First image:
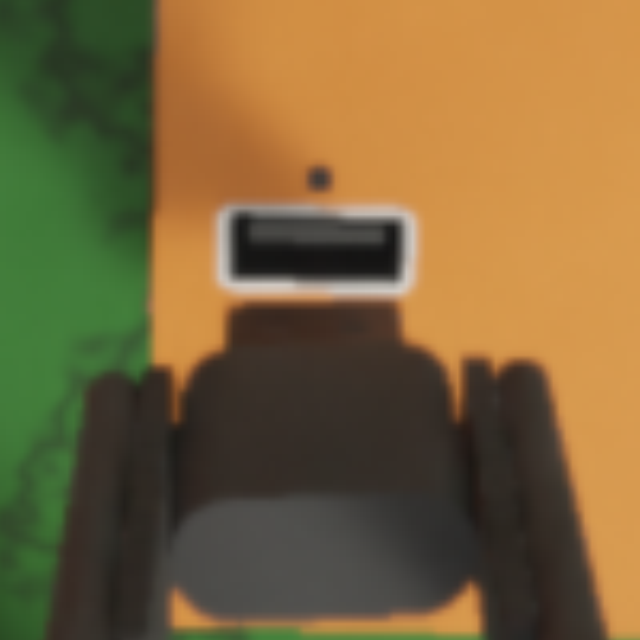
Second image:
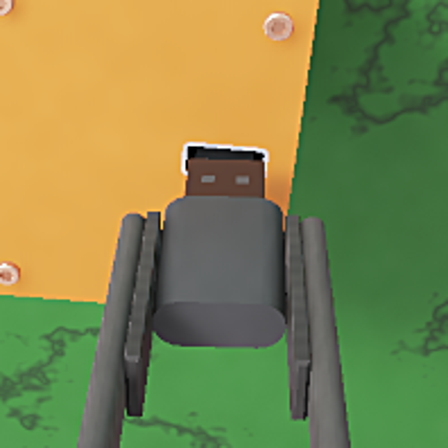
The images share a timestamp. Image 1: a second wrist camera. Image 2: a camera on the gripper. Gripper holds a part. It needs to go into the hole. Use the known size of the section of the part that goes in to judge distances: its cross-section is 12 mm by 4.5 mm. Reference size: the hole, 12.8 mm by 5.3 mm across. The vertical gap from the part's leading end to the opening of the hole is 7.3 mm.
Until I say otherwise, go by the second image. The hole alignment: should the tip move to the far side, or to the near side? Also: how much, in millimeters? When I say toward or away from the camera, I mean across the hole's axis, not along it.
far side, 3.0 mm

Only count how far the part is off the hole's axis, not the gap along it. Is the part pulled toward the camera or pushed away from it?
pulled

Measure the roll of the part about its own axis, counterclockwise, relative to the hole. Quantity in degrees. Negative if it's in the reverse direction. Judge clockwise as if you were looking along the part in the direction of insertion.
4.2

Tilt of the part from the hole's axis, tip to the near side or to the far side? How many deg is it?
near side, 2.0°

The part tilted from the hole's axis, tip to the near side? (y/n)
yes
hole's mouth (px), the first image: (316, 249)
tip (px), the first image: (313, 329)
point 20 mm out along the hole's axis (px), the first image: (321, 364)
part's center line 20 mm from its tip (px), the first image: (319, 447)
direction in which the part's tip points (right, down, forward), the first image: [-0.05, -0.34, 0.94]
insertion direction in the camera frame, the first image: [-0.05, -0.37, 0.93]
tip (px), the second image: (226, 170)
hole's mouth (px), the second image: (224, 162)
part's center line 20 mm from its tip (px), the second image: (222, 250)
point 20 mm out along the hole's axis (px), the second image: (221, 233)
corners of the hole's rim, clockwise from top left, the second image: (187, 145), (264, 151), (261, 178), (185, 172)
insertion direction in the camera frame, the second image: [0.02, -0.51, 0.86]
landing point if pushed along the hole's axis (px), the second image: (227, 146)
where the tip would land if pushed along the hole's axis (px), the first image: (312, 288)
